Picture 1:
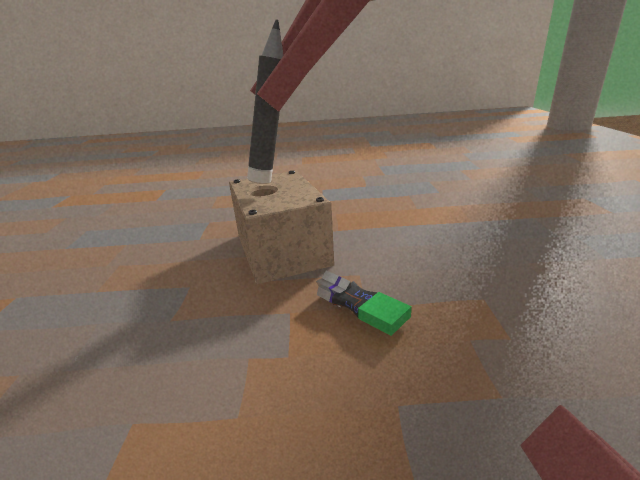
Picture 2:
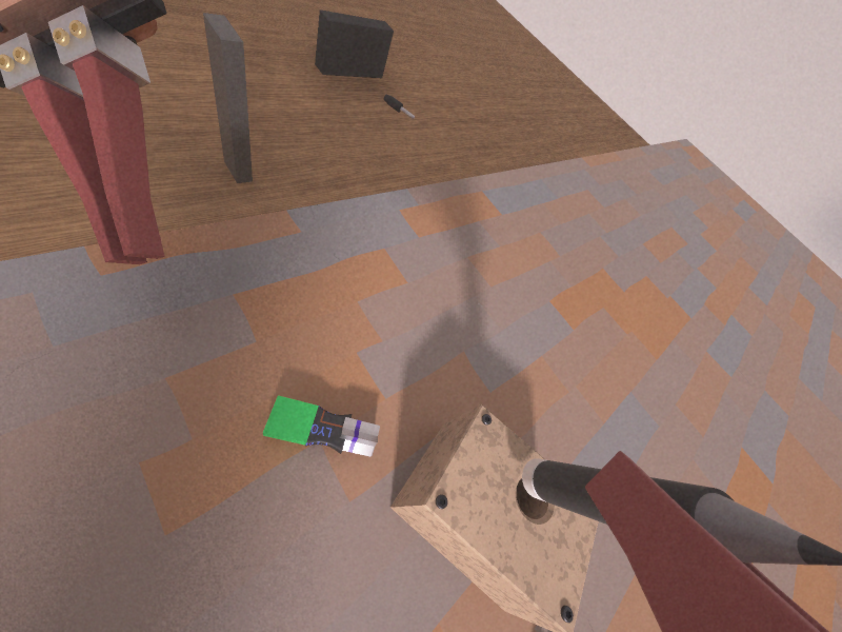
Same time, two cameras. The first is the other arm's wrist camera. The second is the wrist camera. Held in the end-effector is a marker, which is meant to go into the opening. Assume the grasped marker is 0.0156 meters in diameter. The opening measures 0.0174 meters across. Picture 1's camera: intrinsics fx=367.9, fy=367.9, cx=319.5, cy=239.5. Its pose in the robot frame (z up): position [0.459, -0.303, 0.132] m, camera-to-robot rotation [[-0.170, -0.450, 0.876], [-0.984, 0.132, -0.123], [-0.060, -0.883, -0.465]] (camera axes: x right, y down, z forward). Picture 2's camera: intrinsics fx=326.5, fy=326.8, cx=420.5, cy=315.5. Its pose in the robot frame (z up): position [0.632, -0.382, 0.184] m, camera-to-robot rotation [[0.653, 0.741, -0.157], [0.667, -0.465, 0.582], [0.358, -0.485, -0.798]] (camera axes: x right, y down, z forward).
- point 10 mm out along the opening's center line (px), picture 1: (260, 176)
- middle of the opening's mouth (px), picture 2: (535, 496)
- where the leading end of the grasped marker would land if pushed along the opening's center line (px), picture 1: (261, 194)
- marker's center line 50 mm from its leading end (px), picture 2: (633, 503)
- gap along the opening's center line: 10 mm
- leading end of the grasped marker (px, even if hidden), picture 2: (537, 477)
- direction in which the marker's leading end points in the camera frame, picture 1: [-0.17, 0.92, 0.37]
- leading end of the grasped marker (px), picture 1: (259, 181)
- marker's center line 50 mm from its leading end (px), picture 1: (268, 100)
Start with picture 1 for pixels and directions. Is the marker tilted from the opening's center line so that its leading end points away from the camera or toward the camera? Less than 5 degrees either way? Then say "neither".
neither
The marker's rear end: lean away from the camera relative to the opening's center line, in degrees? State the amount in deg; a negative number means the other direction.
3.5
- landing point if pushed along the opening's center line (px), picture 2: (523, 479)
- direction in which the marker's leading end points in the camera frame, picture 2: [-0.23, 0.31, 0.92]
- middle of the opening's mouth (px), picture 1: (262, 190)
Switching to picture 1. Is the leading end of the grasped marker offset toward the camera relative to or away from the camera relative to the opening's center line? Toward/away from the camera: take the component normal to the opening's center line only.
toward
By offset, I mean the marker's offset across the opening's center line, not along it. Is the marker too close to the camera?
Yes.
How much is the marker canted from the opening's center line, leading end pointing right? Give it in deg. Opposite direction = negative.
-14.0
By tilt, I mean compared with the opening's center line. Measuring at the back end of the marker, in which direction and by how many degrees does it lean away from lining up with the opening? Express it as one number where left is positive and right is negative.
-14.0°
